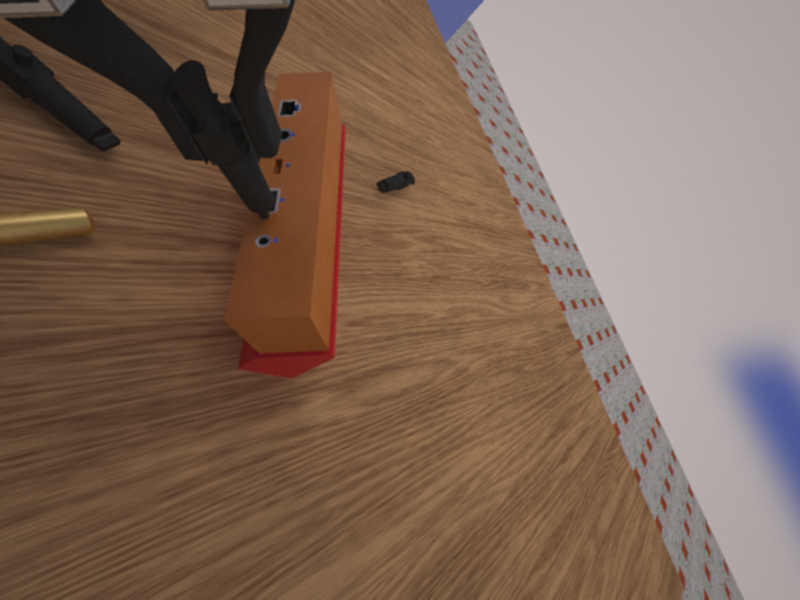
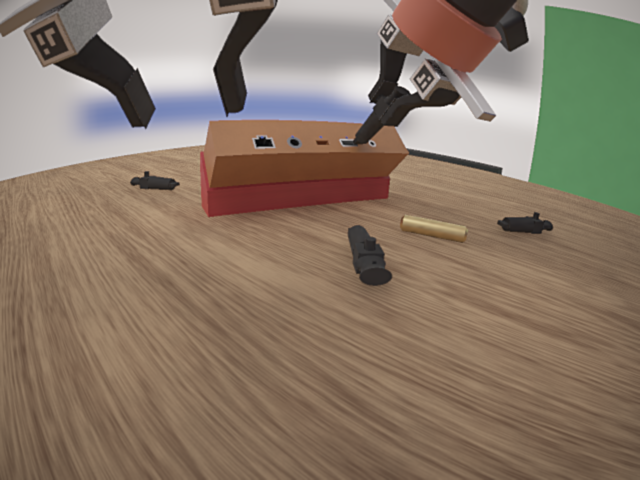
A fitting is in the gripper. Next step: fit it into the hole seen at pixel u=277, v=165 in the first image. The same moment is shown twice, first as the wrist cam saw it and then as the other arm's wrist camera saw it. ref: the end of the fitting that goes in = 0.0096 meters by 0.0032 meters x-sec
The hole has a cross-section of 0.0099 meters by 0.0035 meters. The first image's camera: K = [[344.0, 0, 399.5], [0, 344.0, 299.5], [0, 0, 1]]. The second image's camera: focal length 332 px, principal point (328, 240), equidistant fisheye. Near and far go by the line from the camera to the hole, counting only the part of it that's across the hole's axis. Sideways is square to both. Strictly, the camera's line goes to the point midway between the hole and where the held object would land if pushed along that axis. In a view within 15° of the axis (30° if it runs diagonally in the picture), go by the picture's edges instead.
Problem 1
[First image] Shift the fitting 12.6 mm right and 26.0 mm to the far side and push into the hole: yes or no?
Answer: No. Tilt the fitting's rear end 4.6° to the far side, pivoting on its leading end. Roll it 6.9° clockwise, as seen from its rear end. Then make that move, and push it straight in.
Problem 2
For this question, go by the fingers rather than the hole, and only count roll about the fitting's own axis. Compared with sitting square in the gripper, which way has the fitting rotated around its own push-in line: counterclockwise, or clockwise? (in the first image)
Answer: It has rotated counterclockwise, by 7.2 degrees.
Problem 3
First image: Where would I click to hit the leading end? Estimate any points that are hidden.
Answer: (265, 210)
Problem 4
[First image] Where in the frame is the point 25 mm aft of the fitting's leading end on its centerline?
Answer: (239, 165)
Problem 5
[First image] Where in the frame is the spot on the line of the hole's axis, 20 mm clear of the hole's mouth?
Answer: (261, 126)
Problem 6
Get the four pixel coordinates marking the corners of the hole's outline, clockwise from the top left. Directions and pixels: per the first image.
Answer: (274, 158), (282, 158), (279, 173), (272, 173)
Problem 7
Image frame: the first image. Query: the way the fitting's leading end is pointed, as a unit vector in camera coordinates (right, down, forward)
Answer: [0.01, 0.40, 0.92]
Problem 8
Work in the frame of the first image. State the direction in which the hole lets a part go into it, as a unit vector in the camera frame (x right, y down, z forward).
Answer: [0.01, 0.48, 0.88]
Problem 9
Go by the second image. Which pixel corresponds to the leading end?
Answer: (357, 142)
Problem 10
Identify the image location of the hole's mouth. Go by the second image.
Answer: (322, 142)
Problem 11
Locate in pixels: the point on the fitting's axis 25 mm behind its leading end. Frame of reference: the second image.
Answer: (376, 120)
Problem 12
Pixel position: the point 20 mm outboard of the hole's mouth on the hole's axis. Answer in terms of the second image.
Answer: (334, 123)
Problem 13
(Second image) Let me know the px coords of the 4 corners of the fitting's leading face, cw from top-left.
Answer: (352, 141), (361, 141), (362, 144), (354, 144)
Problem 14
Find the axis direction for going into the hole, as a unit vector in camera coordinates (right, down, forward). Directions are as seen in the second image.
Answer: [-0.40, 0.42, 0.81]
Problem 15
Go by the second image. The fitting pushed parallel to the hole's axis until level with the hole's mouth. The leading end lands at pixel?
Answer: (356, 144)
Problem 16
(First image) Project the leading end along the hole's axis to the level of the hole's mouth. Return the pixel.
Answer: (266, 212)
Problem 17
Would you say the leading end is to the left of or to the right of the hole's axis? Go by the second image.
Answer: Right
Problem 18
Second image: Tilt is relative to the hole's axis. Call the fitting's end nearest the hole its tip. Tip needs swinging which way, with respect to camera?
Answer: Away from the camera.
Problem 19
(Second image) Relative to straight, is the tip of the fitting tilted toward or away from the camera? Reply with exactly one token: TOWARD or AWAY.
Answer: TOWARD
